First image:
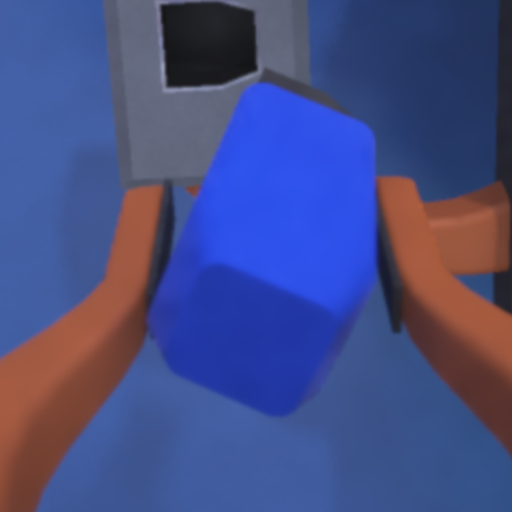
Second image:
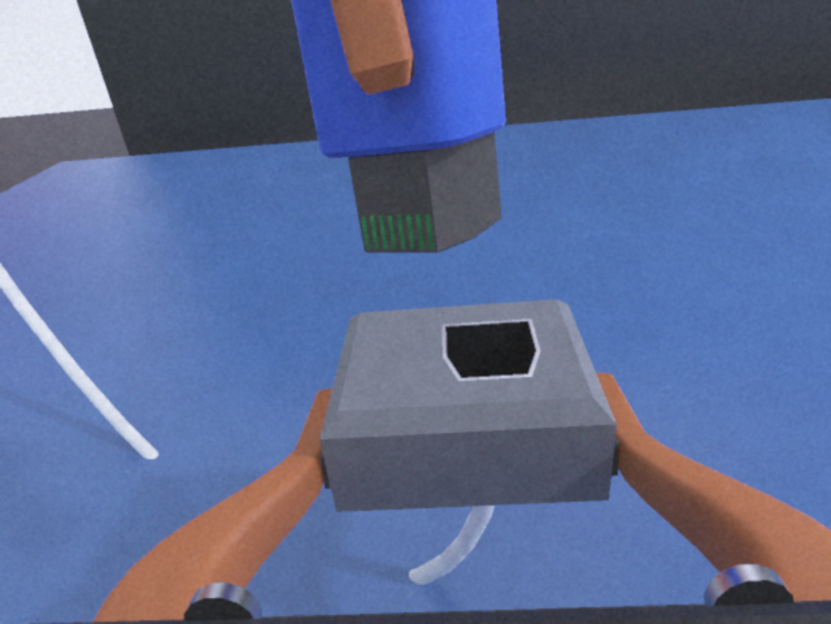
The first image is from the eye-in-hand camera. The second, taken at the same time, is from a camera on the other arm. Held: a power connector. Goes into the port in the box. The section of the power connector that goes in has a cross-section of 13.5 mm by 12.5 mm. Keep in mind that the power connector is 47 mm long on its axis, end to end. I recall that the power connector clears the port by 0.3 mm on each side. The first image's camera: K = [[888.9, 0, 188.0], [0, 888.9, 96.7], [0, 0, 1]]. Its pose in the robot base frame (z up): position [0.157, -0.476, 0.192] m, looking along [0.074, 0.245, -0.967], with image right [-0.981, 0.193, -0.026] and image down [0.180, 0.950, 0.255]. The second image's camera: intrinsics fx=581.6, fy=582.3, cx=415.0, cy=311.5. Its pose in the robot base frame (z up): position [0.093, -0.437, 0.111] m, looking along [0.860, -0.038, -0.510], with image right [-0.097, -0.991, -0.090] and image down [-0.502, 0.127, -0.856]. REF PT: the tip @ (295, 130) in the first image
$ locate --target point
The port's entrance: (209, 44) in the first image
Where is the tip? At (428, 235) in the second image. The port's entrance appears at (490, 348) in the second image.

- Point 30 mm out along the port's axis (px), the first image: (204, 95)
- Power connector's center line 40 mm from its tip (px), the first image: (258, 295)
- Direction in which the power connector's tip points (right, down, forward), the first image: [0.19, -0.31, 0.93]
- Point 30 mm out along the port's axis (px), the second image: (483, 142)
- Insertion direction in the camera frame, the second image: [0.09, 0.86, 0.49]
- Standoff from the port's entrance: 22.9 mm
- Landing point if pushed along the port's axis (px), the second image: (443, 397)
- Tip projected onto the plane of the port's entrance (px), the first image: (284, 85)

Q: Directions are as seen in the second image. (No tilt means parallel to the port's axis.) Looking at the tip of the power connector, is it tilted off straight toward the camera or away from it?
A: Toward

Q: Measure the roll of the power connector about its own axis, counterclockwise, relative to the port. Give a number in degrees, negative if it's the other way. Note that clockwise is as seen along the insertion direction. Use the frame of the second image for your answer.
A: -25

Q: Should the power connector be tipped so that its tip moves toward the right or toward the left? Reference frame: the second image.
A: Its tip should move toward the left.

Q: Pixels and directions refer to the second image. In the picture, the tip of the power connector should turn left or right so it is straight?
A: left

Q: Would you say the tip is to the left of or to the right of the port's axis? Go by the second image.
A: Left

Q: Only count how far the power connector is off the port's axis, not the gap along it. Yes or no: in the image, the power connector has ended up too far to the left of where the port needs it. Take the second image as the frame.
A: Yes

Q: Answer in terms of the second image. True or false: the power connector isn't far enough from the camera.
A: True

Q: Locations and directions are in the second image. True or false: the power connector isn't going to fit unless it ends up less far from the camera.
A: False

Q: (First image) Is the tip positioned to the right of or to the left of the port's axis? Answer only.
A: Right
